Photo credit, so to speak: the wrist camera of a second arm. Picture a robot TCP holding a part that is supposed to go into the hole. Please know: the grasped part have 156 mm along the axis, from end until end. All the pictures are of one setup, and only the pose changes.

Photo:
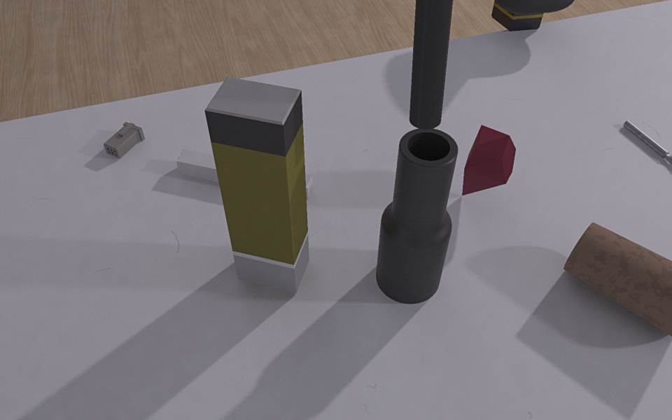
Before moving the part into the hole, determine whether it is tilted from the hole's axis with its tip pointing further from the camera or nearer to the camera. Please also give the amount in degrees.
Nearer, 4 degrees

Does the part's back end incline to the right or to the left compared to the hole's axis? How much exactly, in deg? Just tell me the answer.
Left, 3 degrees

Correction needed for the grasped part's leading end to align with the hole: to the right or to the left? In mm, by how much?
Right, 2.3 mm

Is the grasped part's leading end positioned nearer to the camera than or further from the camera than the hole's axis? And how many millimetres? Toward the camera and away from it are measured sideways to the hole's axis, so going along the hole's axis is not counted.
Further, 1.6 mm

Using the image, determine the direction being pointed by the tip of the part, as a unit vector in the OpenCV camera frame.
[0.04, 0.73, 0.68]

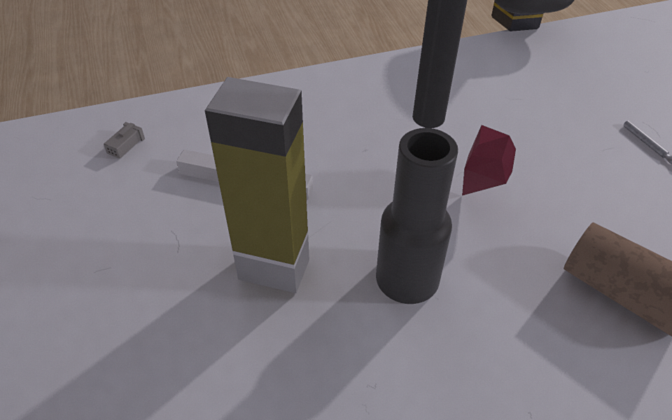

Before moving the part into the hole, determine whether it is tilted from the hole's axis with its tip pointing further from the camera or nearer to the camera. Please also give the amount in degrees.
Further, 1 degree

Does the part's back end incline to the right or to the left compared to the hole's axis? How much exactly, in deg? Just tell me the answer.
0 degrees

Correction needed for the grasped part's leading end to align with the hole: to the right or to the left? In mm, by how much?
Right, 1.3 mm

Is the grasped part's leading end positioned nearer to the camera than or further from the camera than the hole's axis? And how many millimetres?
Nearer, 1.0 mm

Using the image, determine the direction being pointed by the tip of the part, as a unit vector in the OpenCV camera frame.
[-0.01, 0.66, 0.75]

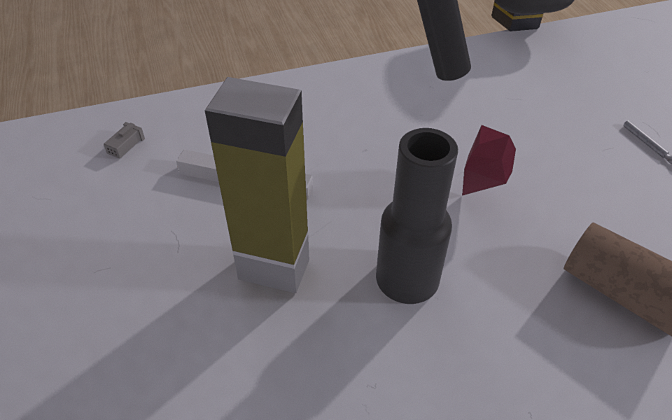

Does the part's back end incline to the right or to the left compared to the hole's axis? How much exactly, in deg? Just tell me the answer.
Left, 19 degrees

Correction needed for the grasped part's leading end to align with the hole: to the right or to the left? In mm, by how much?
Left, 3.4 mm

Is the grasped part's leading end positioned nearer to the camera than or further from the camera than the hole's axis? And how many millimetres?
Nearer, 0.8 mm

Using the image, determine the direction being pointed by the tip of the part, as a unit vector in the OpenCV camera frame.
[0.32, 0.68, 0.66]

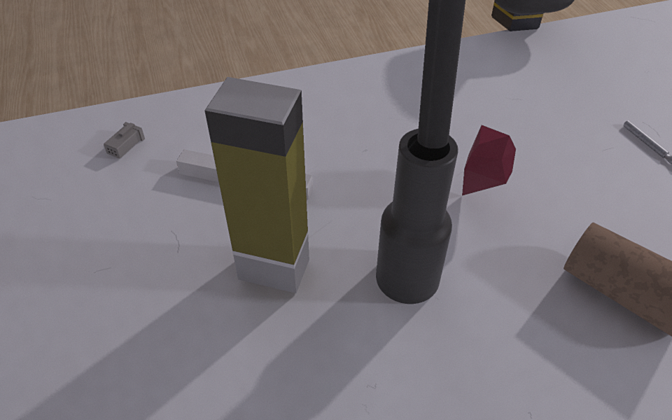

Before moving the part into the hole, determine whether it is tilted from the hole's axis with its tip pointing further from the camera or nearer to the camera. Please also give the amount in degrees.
Nearer, 7 degrees

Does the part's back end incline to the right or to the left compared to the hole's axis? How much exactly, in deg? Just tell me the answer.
Left, 3 degrees

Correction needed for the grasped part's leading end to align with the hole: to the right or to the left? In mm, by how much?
Left, 1.0 mm

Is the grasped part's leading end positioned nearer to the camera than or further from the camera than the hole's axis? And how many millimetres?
Further, 2.0 mm

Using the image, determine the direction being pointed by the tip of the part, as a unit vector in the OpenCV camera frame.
[0.02, 0.76, 0.65]

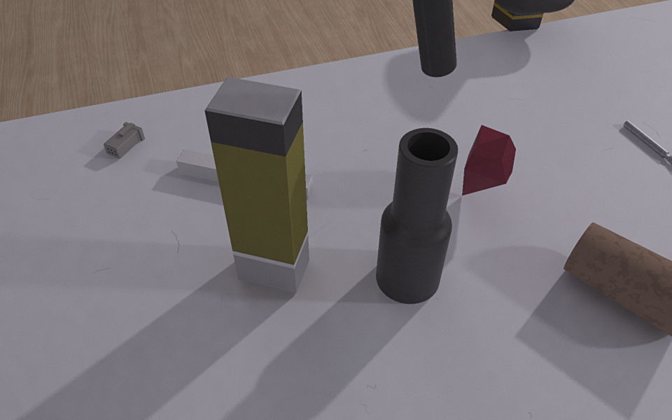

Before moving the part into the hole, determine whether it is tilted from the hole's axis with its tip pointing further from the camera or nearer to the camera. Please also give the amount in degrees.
Further, 8 degrees

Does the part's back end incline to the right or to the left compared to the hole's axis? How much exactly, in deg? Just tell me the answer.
Left, 11 degrees

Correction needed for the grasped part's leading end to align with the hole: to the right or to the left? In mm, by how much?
Right, 0.7 mm

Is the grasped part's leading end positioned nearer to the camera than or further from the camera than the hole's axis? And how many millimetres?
Nearer, 1.6 mm

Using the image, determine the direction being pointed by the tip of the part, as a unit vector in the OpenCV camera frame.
[0.21, 0.58, 0.79]

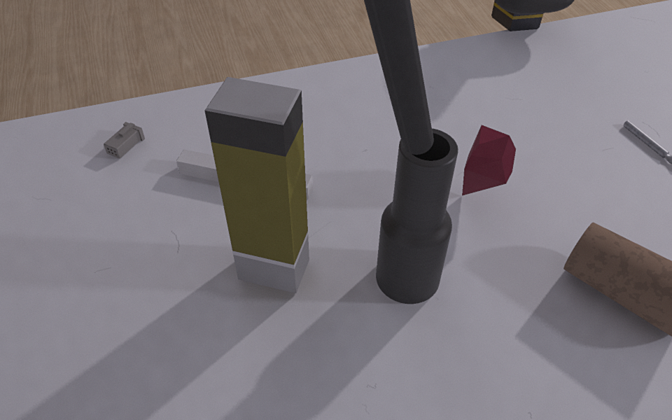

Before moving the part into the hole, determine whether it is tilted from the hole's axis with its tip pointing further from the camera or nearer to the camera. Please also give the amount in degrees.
Further, 21 degrees

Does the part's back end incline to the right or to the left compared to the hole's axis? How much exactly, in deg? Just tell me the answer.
Left, 10 degrees

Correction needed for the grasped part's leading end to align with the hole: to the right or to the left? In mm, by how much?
Right, 3.6 mm

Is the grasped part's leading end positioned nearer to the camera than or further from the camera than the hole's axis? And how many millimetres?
Nearer, 2.4 mm

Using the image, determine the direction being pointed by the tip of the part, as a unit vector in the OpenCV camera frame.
[0.23, 0.39, 0.89]

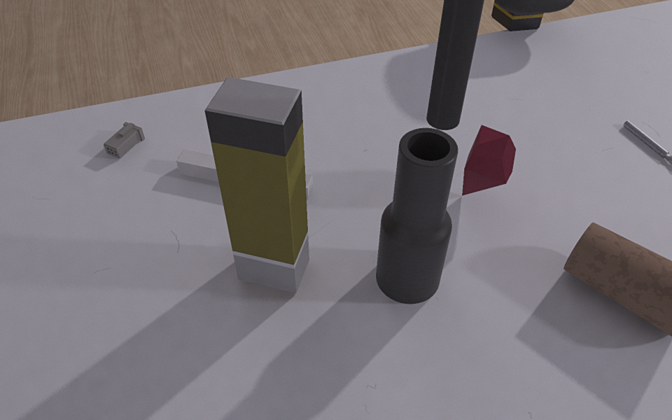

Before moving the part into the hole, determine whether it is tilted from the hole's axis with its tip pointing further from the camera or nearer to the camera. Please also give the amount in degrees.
0 degrees

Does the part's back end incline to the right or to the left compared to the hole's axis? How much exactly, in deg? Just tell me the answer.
0 degrees

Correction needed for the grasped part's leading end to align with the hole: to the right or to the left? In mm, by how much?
Left, 2.9 mm

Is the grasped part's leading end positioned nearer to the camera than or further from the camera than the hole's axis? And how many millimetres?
Nearer, 3.5 mm

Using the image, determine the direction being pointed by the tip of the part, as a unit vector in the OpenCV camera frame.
[-0.01, 0.67, 0.74]

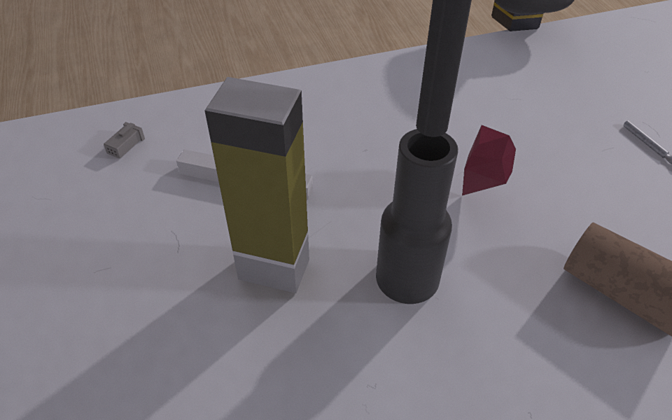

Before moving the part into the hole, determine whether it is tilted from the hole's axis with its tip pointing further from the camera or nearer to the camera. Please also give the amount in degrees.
0 degrees

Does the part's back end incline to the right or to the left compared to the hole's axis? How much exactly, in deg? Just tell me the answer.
0 degrees

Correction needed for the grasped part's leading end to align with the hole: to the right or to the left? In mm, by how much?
0.0 mm

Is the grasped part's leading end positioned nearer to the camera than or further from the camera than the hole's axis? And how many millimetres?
0.0 mm

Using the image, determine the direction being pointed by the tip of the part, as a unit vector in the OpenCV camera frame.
[-0.01, 0.67, 0.74]
